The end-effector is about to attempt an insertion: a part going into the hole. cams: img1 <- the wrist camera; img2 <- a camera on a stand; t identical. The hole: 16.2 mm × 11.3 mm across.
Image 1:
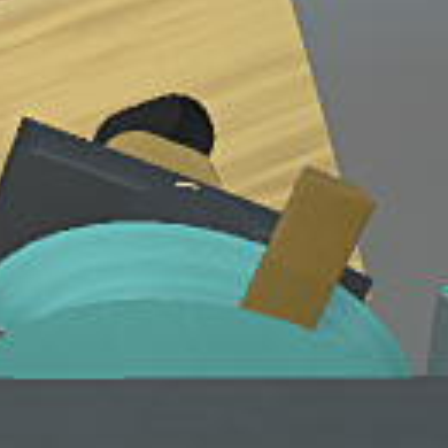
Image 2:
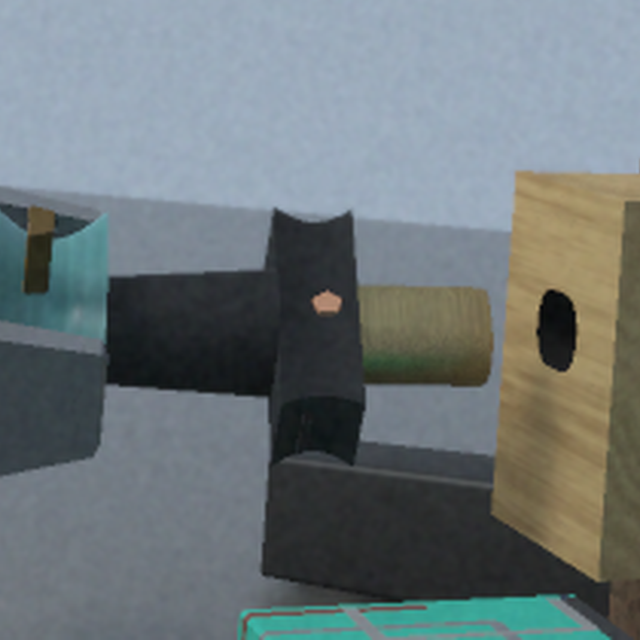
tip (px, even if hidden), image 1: (156, 178)
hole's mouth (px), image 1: (153, 144)
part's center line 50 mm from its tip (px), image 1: (196, 365)
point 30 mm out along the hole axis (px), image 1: (215, 208)
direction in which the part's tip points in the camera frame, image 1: [0.00, -0.40, 0.92]
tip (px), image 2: (485, 336)
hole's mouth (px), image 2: (556, 330)
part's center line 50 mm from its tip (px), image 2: (123, 330)
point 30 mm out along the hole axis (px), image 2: (353, 331)
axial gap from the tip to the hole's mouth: 9.9 mm
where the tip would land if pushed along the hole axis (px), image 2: (550, 336)
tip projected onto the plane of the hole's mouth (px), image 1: (139, 159)
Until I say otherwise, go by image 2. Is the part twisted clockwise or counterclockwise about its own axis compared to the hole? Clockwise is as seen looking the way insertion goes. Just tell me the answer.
clockwise
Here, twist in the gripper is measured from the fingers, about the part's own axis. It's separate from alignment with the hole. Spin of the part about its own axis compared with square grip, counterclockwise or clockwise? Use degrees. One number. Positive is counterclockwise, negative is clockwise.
-21
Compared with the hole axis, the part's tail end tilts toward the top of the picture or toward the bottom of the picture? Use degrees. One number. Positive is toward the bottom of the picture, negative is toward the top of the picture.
-1
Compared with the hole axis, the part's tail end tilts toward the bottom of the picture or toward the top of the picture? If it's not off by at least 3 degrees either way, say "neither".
neither
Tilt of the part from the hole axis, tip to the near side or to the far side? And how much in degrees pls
near side, 9 degrees
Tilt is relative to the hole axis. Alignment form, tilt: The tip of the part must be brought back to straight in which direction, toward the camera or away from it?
The tip must be brought back 9° away from the camera.
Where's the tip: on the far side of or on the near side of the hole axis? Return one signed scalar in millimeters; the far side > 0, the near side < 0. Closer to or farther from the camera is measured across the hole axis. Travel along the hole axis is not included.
2.5
